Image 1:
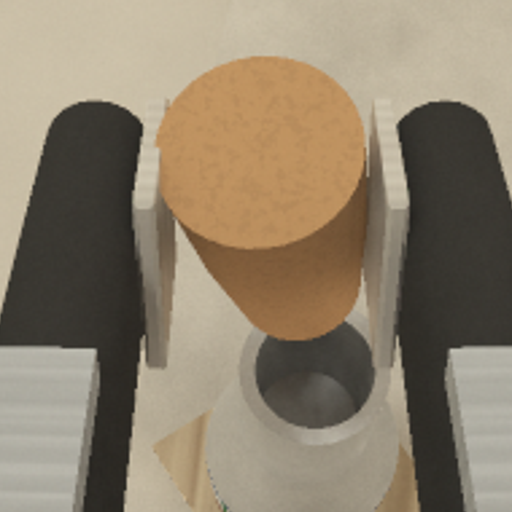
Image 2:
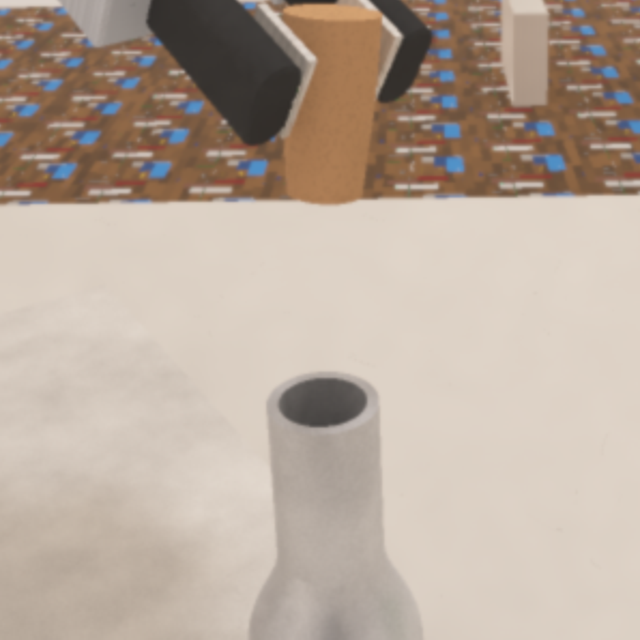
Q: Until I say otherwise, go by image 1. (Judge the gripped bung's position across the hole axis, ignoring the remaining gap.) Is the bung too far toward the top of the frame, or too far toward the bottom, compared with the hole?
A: Too far toward the bottom
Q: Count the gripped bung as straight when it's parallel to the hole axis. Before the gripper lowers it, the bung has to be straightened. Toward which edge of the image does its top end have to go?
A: Right
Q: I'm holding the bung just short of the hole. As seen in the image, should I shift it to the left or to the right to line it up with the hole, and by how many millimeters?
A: To the right, 4.6 mm
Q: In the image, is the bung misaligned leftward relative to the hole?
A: Yes
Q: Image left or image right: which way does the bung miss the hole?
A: Image left
